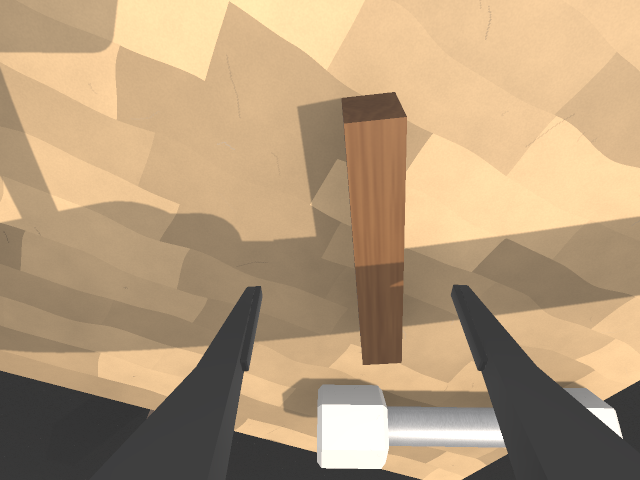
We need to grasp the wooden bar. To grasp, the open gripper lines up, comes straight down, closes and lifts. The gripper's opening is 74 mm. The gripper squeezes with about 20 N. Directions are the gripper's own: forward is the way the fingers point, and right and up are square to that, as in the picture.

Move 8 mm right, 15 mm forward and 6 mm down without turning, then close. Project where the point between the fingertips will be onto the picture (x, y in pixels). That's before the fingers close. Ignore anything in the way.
(371, 276)

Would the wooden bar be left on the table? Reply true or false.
true

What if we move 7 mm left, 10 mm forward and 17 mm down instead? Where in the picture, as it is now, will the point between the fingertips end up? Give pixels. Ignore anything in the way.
(336, 301)

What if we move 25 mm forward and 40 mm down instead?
(350, 311)

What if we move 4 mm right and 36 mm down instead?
(363, 348)

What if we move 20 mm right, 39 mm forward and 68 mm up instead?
(410, 80)

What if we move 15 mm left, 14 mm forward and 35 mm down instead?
(319, 322)

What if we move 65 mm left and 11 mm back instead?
(183, 312)

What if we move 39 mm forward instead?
(350, 231)

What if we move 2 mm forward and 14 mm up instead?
(357, 260)
